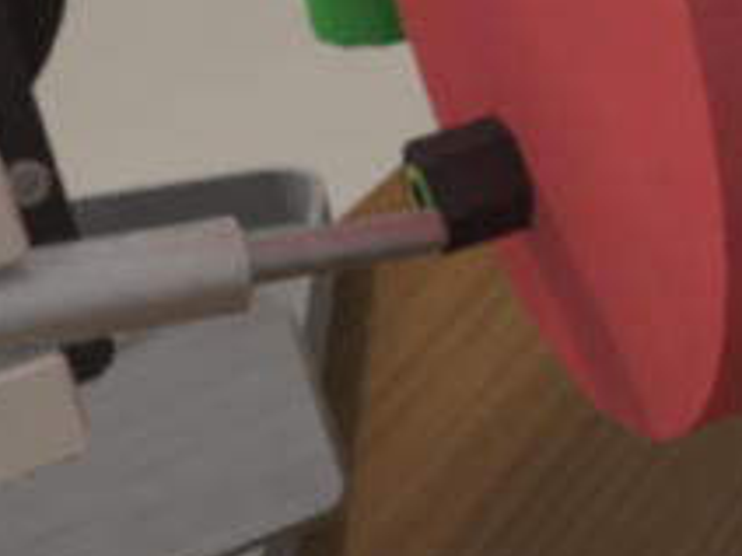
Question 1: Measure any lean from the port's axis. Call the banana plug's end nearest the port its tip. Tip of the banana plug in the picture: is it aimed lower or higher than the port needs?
lower

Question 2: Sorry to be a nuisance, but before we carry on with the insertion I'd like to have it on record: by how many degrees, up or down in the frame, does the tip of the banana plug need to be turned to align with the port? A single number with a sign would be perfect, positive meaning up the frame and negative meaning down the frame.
+8.2°

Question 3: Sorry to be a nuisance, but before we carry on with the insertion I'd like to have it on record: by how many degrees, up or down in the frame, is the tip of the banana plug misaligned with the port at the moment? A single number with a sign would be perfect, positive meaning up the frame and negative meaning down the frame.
-8.2°

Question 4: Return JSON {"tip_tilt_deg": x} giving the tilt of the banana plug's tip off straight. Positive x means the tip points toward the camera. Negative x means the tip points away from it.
{"tip_tilt_deg": -4.1}

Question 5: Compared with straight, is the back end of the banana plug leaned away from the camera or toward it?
Toward the camera

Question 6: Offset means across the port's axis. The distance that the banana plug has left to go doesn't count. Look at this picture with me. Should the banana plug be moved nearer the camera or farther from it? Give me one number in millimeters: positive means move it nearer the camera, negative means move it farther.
-10.2 mm

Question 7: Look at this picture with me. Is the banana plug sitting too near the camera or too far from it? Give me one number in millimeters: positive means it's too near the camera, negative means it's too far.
+10.2 mm

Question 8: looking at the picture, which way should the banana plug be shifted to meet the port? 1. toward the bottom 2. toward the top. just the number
2

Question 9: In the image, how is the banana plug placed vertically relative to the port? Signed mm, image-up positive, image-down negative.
-3.0 mm

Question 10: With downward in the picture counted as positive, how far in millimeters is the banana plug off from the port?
+3.0 mm
